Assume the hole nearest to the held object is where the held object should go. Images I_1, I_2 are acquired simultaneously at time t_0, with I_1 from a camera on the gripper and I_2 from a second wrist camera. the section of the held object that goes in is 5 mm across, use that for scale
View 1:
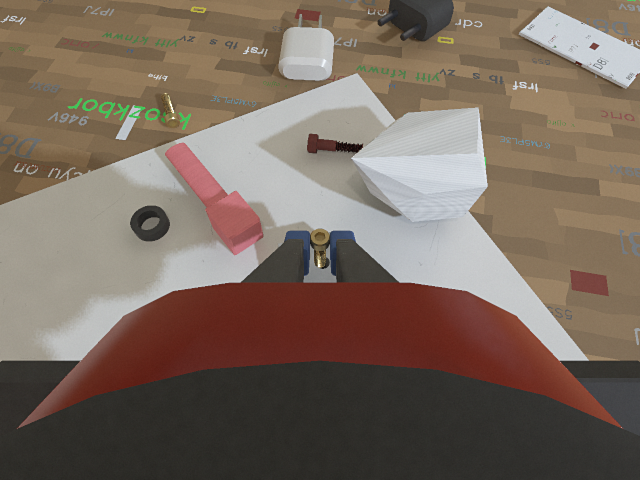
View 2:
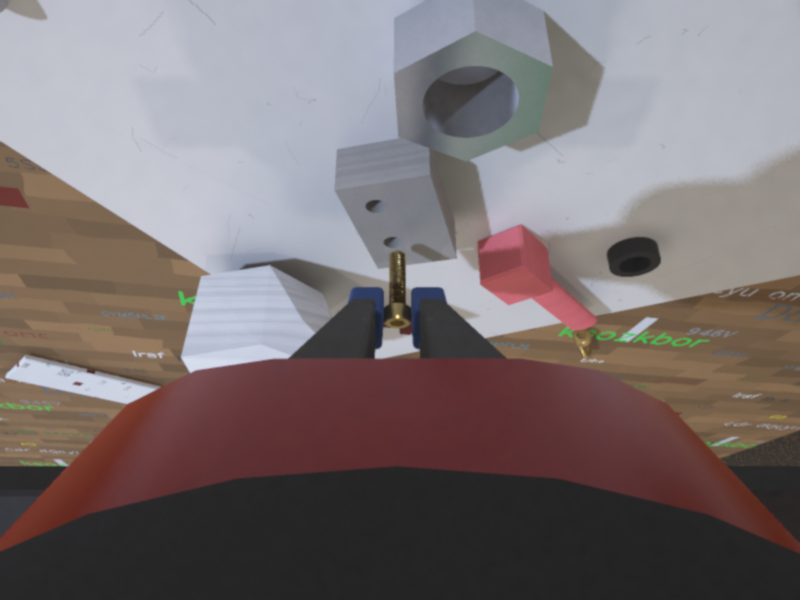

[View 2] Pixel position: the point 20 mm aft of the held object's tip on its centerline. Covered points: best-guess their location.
(397, 315)
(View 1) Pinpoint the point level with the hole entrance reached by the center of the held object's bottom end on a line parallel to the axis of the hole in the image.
(319, 268)
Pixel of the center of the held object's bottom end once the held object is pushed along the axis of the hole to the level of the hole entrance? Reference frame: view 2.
(397, 236)
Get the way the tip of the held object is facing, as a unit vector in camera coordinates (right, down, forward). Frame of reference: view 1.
[0.00, 0.48, 0.88]
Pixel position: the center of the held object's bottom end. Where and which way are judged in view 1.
(319, 262)
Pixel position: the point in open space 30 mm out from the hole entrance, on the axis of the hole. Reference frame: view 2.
(393, 332)
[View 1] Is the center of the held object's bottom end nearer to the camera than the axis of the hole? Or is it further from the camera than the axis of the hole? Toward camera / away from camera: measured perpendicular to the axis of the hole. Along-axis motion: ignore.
nearer
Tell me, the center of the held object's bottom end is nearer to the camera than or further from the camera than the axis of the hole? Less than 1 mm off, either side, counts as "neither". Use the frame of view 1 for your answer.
nearer
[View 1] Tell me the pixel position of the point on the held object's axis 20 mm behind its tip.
(319, 239)
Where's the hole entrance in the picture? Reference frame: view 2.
(393, 242)
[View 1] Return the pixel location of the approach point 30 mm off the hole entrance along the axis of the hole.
(323, 227)
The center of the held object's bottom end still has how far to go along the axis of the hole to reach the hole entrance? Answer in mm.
6.2 mm
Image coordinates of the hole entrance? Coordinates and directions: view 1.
(322, 262)
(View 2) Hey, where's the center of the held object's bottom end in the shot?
(397, 254)
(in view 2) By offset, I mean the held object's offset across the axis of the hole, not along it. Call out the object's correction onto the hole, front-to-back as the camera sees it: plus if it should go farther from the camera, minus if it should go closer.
+3.1 mm
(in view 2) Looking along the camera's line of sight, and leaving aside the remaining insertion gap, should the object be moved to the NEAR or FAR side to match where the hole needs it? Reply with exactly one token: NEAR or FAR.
FAR
